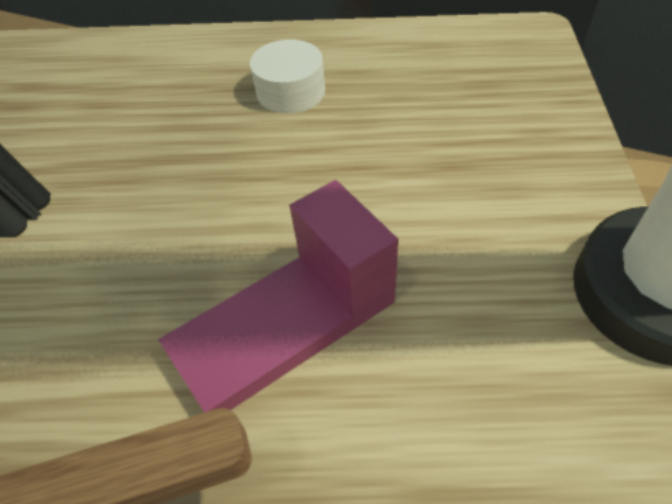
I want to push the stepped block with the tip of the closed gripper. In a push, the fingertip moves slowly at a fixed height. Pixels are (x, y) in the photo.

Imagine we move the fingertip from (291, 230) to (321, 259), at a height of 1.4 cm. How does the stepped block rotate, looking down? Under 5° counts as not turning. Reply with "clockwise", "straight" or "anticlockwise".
clockwise
